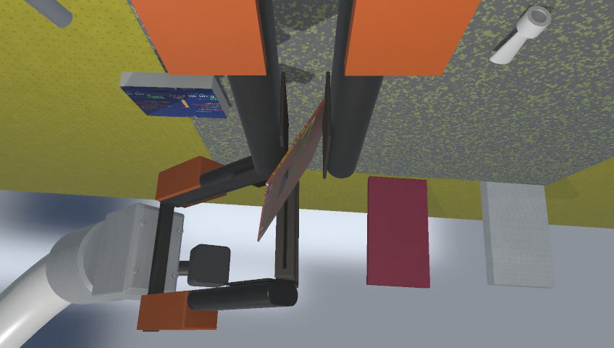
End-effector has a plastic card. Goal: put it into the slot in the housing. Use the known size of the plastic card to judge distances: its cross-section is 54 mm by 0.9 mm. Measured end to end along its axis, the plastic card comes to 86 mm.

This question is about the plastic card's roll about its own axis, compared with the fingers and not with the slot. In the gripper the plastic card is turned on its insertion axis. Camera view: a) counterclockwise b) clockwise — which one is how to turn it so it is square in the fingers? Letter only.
a
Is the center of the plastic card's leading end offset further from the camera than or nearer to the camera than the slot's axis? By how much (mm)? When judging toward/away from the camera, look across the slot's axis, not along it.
8 mm further
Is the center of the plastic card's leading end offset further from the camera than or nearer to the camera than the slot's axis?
further
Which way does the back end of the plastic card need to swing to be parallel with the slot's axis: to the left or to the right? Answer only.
left
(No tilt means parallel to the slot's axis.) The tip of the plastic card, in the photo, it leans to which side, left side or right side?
left
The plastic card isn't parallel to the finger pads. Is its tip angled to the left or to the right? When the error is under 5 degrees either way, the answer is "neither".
left
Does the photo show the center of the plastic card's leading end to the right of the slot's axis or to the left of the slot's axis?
right
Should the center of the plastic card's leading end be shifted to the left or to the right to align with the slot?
left
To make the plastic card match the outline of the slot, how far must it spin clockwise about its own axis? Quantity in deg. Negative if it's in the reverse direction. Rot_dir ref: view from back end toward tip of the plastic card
-30
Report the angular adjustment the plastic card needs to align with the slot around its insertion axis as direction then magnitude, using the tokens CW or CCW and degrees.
CCW 30
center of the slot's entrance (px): [285, 215]
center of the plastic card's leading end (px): [285, 198]
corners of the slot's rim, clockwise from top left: [285, 169], [287, 169], [285, 265], [283, 265]
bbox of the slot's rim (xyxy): [283, 169, 287, 265]
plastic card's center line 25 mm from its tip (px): [291, 182]
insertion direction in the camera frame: [0.00, 0.37, 0.93]
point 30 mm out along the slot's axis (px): [282, 197]
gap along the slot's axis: 2 mm
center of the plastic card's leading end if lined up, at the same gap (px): [285, 214]
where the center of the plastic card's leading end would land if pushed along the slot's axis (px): [286, 199]
